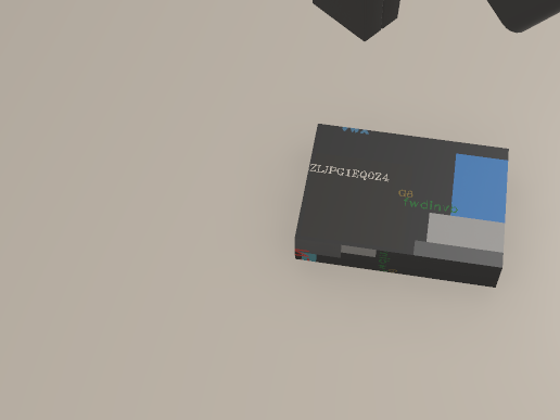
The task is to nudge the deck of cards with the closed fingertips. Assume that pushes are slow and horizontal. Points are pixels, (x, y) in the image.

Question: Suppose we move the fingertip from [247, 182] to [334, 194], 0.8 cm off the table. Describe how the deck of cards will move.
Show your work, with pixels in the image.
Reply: In the image, it goes mostly right.
The center of mass is at [403, 202].
The push's line passes through the center of mass.
Pushing right, through the center of mass, slides it with almost no turn.
Answer: It slides along with almost no turn.
